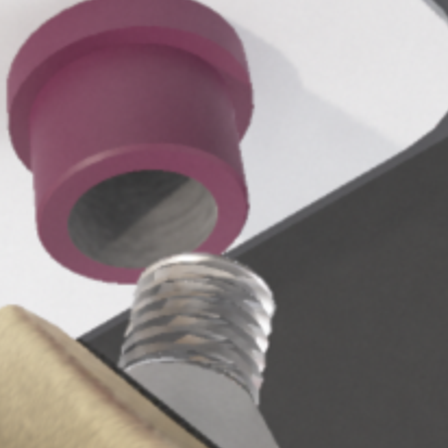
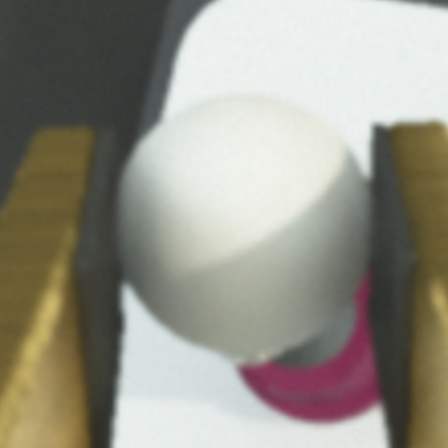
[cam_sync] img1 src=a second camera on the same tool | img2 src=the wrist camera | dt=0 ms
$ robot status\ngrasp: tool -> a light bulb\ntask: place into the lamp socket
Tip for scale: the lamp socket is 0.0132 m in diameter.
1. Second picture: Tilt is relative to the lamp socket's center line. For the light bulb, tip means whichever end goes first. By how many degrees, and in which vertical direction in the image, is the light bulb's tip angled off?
10.4° down
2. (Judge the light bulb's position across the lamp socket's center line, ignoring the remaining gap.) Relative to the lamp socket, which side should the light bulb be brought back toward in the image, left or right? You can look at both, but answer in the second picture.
Right
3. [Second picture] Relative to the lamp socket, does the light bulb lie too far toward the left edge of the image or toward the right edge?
It lies too far toward the left edge.
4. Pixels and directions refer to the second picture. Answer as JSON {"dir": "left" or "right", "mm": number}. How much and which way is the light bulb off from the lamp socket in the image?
{"dir": "left", "mm": 4.8}
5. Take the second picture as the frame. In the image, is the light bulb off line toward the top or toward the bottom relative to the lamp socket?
Toward the bottom
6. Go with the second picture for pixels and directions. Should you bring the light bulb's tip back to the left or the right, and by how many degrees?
The right, 10.9°
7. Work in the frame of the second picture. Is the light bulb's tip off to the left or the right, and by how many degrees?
The left, 10.9°
